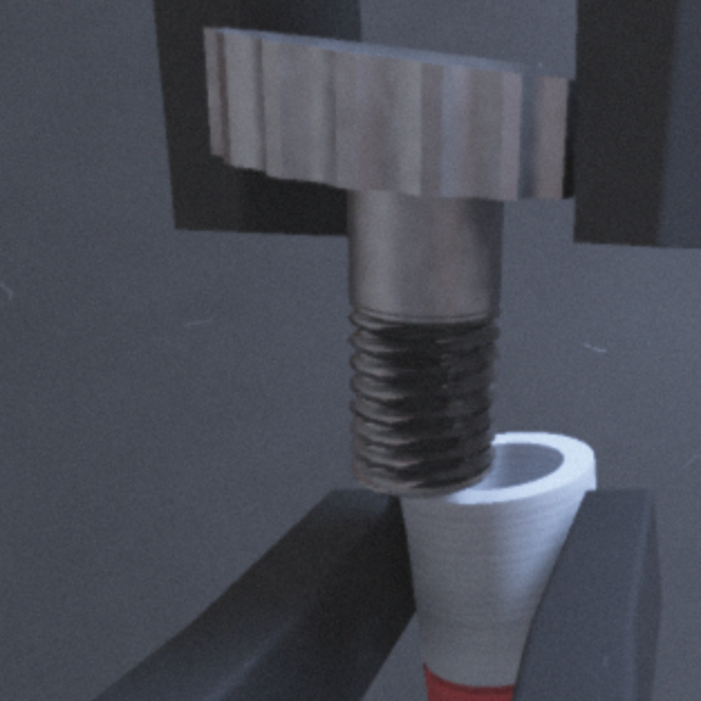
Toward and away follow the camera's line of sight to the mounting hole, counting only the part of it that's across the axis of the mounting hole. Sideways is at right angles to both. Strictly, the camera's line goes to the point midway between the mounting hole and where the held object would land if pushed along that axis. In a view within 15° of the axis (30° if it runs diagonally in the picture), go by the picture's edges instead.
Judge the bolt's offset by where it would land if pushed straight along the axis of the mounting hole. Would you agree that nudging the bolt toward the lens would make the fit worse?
Yes
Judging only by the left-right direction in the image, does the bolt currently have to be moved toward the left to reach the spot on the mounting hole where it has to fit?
No
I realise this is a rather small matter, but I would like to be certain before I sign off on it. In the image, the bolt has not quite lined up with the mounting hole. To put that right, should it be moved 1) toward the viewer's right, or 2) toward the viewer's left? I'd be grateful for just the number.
1
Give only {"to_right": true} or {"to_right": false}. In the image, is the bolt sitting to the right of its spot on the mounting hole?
{"to_right": false}
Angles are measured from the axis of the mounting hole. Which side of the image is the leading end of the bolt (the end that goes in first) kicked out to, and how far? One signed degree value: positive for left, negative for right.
6°
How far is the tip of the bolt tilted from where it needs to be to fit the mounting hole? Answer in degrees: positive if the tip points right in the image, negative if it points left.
-6°
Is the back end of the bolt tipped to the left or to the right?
right
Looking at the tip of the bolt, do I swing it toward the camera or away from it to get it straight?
Toward
